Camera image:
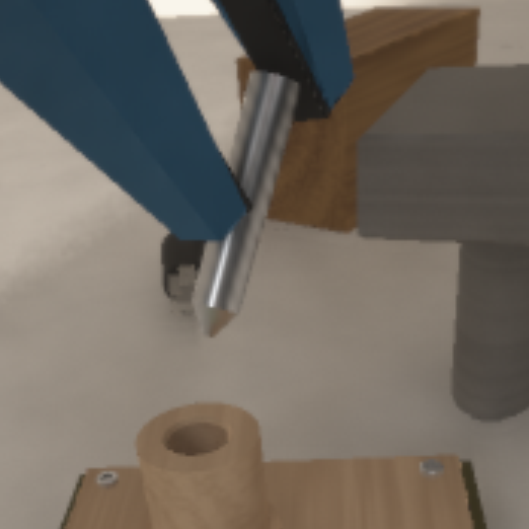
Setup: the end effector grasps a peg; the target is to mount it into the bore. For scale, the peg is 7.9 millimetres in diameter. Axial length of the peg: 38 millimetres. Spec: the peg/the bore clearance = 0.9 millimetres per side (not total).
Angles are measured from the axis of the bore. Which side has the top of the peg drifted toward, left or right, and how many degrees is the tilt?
Right, 23°
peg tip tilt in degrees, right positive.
-23
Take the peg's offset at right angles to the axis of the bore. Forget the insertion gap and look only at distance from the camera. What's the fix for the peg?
Move it toward the camera.
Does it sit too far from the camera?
Yes.
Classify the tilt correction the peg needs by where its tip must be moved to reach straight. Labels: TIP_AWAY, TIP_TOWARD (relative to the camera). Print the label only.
TIP_AWAY
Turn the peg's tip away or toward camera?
away
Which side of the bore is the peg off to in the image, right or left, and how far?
Right, 4 mm
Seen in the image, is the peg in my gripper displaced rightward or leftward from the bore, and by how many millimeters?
Rightward, 4 mm
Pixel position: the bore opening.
(197, 435)
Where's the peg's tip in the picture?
(208, 335)
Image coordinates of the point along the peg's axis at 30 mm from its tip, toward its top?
(260, 139)
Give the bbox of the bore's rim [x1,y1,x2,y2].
[167, 419, 227, 452]
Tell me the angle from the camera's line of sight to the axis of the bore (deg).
58°
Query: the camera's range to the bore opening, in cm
13.8 cm
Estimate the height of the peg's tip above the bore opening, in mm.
12 mm
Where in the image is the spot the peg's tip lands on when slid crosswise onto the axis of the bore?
(187, 367)
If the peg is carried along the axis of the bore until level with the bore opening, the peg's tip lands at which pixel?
(216, 402)
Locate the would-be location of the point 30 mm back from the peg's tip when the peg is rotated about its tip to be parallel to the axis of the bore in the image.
(182, 139)
